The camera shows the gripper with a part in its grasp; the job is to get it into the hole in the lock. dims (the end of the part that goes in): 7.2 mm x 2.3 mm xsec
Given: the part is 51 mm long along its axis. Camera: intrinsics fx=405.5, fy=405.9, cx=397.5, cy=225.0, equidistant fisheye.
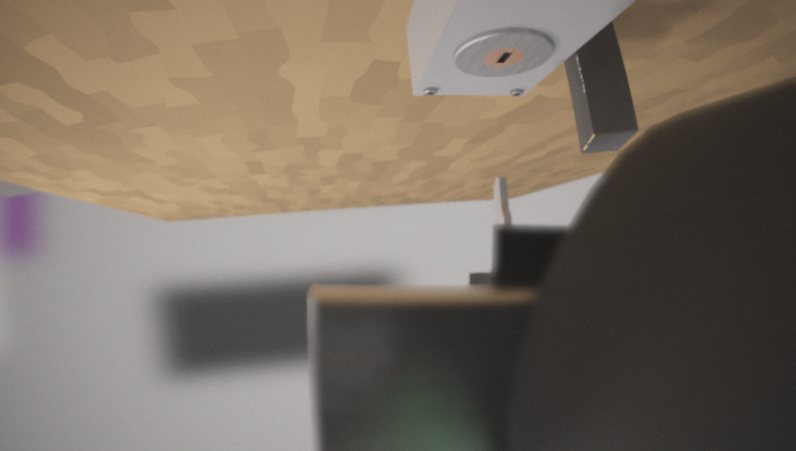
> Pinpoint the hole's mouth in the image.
[504, 57]

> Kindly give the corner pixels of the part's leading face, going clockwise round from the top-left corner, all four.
[496, 177], [503, 176], [506, 177], [499, 177]

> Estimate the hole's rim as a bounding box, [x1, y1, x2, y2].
[495, 51, 512, 63]

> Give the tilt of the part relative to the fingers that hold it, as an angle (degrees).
101.7°

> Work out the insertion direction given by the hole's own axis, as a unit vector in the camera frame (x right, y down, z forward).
[-0.08, -0.99, 0.05]

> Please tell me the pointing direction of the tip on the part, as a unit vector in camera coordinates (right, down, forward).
[-0.09, -0.97, -0.21]

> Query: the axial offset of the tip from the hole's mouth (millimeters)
38.3 mm

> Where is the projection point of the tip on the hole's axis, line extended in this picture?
[522, 177]

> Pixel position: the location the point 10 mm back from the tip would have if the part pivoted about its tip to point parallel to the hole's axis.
[505, 212]

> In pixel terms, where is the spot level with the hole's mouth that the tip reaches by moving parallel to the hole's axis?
[483, 52]

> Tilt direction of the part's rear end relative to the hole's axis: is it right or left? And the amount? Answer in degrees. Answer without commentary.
Left, 4.3°

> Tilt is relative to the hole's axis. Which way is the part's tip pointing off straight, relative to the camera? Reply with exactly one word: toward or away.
toward

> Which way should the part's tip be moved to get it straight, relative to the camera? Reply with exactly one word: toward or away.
away

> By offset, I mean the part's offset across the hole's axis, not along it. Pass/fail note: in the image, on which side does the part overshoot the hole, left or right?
Left

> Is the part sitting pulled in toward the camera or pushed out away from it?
Pulled in toward the camera, 5.7 mm.

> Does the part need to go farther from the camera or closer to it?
Farther from the camera, by 5.7 mm.
